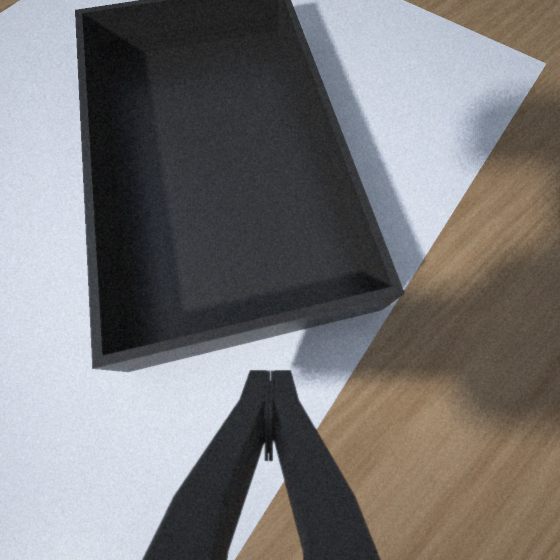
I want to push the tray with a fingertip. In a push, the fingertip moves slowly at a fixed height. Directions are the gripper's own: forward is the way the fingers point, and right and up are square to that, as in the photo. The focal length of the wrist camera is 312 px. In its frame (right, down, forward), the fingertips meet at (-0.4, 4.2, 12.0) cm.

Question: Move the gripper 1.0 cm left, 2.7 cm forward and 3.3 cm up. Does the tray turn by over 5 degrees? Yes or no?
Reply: No

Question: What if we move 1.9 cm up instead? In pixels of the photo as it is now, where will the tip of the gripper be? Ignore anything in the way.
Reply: (270, 346)

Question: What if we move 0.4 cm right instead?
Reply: (279, 389)
